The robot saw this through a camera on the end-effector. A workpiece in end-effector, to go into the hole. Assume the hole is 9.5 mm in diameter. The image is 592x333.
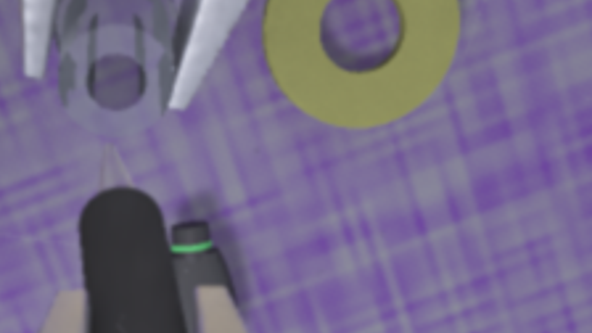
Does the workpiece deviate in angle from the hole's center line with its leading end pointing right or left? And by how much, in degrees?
Left, 4°
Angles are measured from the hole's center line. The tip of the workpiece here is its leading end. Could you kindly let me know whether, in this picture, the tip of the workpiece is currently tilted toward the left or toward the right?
The tip is tilted toward the left.
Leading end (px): (109, 147)
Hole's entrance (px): (116, 82)
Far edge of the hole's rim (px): (116, 110)
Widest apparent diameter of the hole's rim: 60 px
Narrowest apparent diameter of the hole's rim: 57 px
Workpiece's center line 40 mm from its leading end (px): (131, 292)
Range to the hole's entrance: 20.9 cm
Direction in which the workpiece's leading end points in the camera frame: [-0.07, -0.58, 0.81]
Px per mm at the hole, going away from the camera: 6.0
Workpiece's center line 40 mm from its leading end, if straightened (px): (108, 292)
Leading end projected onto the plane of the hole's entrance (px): (109, 82)
